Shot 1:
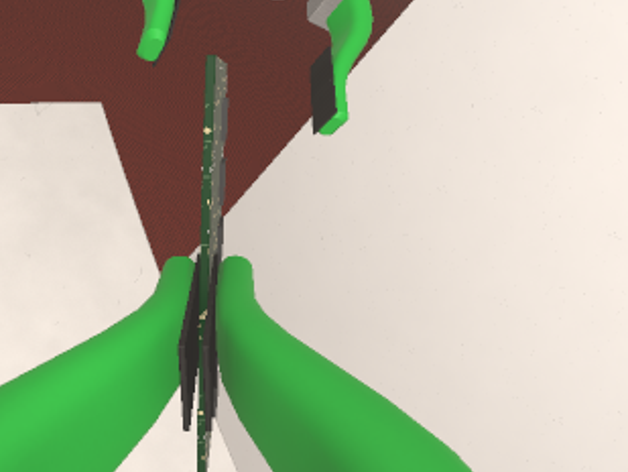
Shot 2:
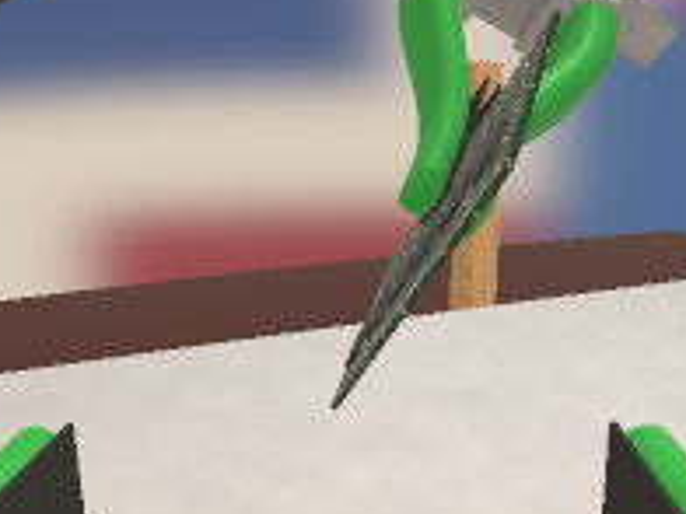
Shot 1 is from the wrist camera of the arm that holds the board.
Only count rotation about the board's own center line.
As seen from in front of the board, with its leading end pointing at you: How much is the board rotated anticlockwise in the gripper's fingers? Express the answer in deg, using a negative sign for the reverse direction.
2.8

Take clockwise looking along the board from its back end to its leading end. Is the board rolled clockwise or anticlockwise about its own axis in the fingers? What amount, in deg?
2.8° clockwise

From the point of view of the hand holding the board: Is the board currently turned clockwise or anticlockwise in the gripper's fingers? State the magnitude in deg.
2.8° clockwise

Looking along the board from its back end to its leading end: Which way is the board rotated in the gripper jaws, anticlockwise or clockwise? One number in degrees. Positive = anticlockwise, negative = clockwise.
-2.8
